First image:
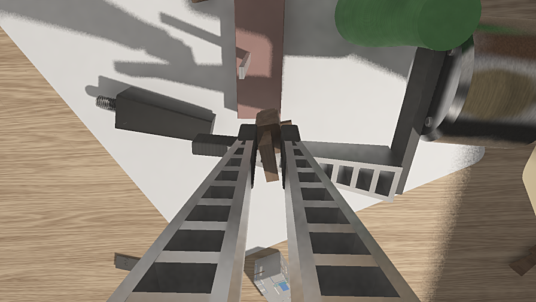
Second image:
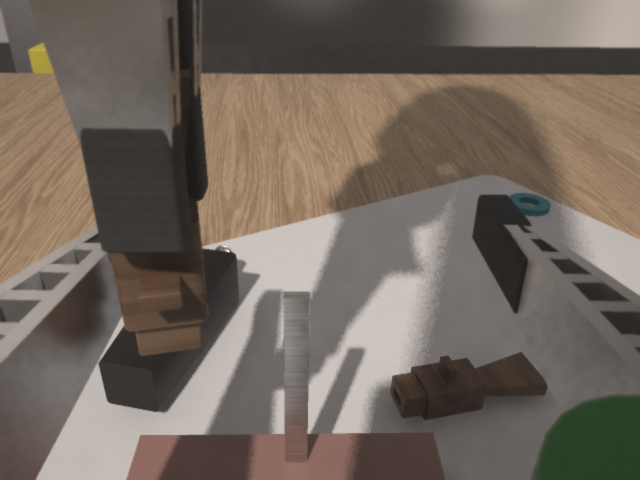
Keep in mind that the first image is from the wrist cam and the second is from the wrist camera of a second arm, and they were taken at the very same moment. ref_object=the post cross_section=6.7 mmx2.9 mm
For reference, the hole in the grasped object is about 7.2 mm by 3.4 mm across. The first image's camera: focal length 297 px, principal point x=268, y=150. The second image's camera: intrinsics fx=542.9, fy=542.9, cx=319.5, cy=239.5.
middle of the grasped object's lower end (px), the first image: x=269, y=119
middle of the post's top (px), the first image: x=241, y=73
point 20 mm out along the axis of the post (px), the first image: x=237, y=81
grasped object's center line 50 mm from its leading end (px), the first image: x=269, y=156
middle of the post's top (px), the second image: x=296, y=295
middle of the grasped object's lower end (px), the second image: x=171, y=338
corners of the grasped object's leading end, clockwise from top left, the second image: x=141, y=329, x=201, y=321, x=203, y=348, x=139, y=357
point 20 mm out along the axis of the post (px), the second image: x=296, y=223
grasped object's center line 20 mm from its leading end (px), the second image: x=160, y=261
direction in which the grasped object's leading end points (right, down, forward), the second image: [-0.02, 0.87, 0.49]
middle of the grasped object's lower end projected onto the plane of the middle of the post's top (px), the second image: x=171, y=339
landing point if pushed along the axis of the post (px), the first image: x=269, y=119

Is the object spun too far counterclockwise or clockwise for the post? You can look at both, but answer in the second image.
Counterclockwise

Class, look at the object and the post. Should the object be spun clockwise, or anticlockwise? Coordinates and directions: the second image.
clockwise

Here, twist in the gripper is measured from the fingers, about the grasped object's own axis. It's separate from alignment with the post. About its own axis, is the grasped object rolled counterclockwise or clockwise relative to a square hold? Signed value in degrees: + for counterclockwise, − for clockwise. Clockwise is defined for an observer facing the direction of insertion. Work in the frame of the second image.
12

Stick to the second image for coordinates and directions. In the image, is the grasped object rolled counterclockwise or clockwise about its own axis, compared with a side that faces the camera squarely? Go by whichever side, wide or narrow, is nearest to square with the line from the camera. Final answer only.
clockwise

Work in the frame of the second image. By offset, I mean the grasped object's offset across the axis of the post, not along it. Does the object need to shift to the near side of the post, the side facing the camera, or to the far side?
far

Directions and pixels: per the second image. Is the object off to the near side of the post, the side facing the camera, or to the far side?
near

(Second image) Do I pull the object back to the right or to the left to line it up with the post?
right
